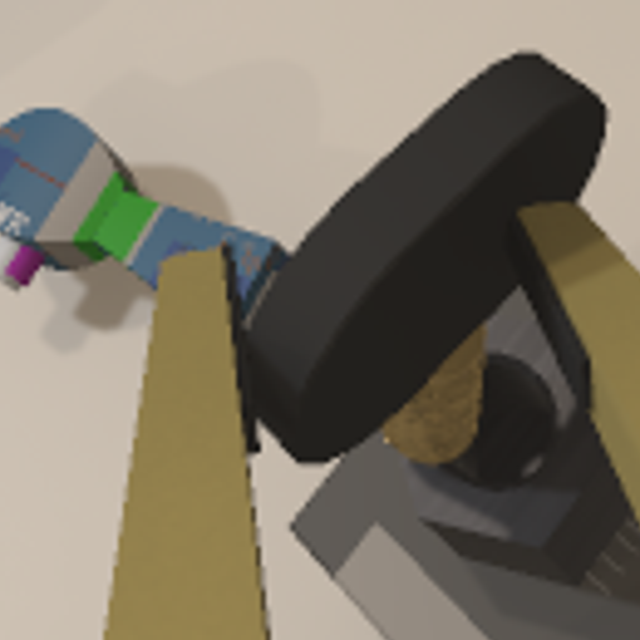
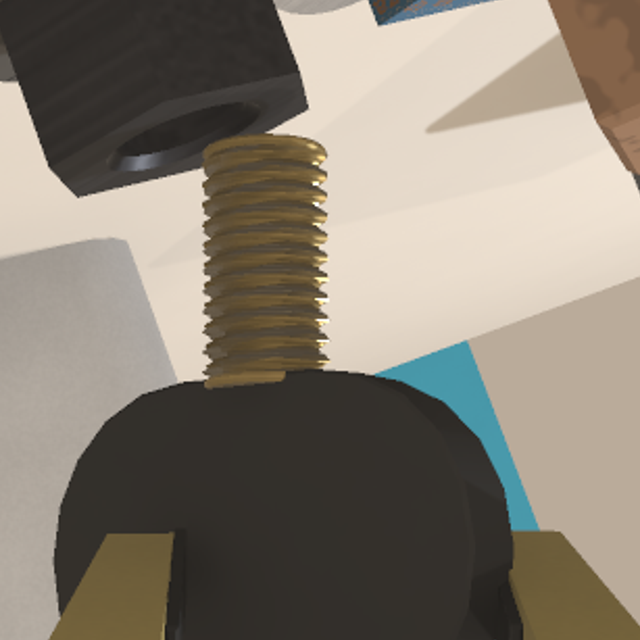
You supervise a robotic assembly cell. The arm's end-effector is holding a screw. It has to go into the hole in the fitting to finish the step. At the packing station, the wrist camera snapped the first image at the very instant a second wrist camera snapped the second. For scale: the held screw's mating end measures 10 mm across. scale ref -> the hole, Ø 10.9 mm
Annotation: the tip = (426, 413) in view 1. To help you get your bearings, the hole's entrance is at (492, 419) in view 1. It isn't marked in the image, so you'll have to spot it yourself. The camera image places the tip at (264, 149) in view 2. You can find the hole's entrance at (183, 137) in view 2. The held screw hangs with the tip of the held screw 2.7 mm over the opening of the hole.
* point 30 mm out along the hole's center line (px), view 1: (388, 293)
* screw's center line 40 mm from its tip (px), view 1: (434, 198)
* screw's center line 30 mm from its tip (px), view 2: (267, 535)
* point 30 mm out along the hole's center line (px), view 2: (317, 502)
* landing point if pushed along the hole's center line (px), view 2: (252, 117)
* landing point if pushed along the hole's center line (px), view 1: (434, 422)
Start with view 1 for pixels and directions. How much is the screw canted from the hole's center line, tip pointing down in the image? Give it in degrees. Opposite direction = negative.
1.0
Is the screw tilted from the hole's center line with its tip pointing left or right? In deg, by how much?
left, 19.5°
